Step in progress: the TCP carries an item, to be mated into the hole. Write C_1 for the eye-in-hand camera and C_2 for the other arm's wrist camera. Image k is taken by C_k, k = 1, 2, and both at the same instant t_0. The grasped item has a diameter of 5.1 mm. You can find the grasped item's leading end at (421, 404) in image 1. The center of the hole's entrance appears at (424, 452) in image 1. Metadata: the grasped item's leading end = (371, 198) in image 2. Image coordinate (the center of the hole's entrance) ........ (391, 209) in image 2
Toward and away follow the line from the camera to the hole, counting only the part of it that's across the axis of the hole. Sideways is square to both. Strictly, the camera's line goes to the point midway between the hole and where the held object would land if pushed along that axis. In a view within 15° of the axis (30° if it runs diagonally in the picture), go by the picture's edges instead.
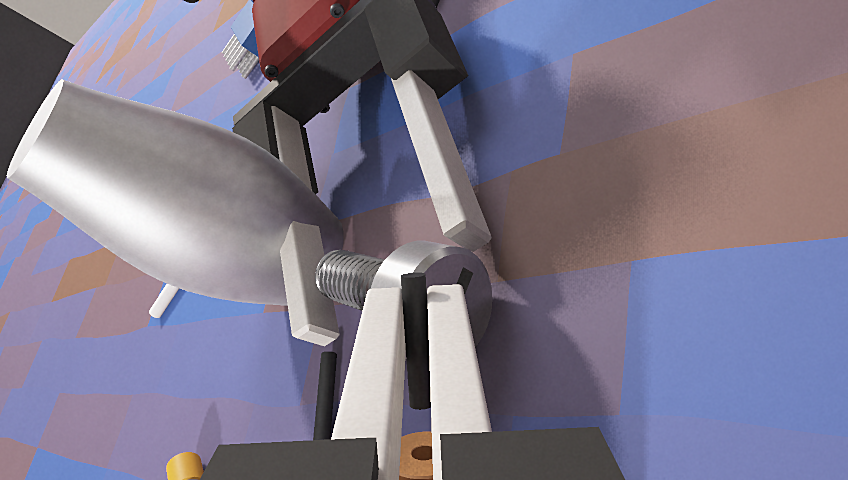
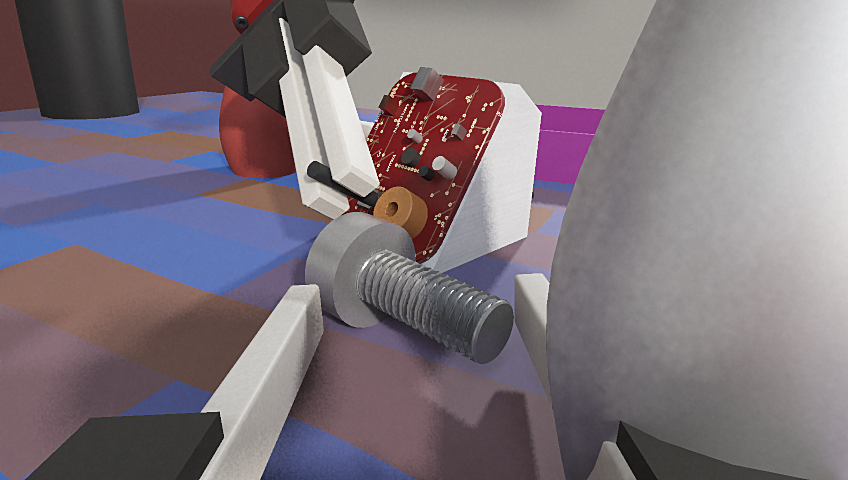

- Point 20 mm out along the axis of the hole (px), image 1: (419, 364)
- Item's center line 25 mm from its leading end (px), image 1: (413, 286)
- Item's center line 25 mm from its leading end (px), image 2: (319, 172)
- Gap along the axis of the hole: 11 mm
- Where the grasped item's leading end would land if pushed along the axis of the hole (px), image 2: (391, 210)
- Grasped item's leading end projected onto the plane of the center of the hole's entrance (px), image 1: (424, 450)
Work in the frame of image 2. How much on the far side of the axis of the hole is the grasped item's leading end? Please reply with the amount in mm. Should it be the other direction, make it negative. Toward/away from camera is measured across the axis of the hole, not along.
0
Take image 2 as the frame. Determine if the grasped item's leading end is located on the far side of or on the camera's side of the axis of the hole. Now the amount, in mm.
0 mm
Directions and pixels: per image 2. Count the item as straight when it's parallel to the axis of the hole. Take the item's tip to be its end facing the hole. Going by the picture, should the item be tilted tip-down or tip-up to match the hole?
tip-down
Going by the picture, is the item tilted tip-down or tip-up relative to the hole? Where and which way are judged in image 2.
tip-up
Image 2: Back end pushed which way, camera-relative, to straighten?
Away from the camera.
